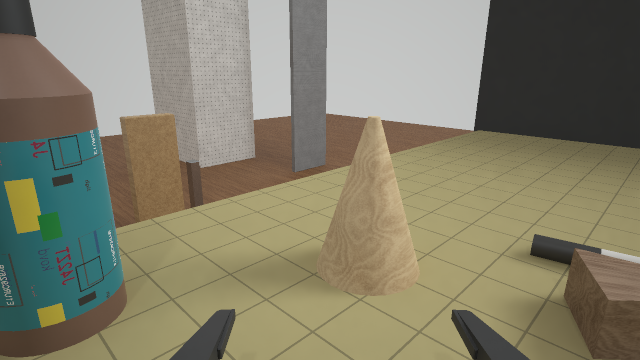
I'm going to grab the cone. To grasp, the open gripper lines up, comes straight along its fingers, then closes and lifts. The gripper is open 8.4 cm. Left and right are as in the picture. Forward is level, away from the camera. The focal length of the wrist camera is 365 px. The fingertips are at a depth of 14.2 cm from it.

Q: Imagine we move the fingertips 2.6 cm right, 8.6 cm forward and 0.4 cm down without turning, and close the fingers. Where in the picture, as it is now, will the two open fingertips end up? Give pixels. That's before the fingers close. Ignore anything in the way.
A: (309, 230) and (444, 230)

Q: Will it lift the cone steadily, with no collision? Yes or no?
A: No
